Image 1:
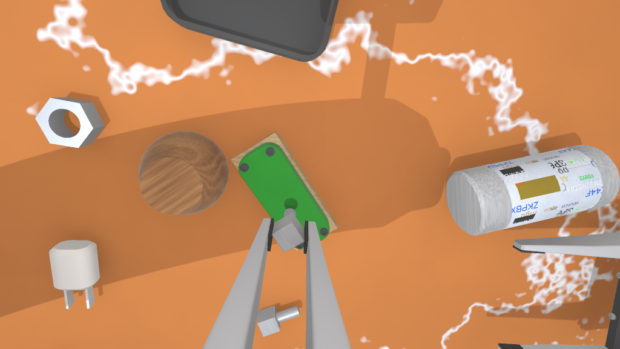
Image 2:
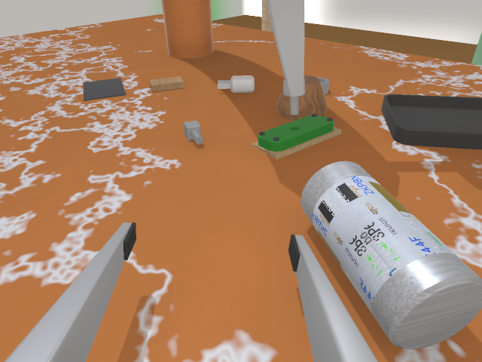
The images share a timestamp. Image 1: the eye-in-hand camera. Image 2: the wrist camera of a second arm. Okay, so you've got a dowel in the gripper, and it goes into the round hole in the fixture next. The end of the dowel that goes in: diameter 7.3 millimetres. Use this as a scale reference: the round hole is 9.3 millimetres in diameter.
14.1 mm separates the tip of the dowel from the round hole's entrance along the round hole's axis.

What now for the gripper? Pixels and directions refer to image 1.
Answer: It's lined up and straight, so push it straight in.
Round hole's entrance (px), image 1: [290, 204]
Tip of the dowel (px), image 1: [290, 213]
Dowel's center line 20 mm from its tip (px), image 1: [288, 228]
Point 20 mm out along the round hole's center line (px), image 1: [289, 217]
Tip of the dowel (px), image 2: [294, 113]
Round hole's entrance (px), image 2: [294, 128]
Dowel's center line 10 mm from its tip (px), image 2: [294, 102]
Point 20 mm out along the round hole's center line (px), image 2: [294, 107]
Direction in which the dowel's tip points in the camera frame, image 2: [0.08, 0.88, 0.46]
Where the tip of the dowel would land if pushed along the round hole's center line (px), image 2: [294, 128]
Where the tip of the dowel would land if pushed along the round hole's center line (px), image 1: [290, 204]
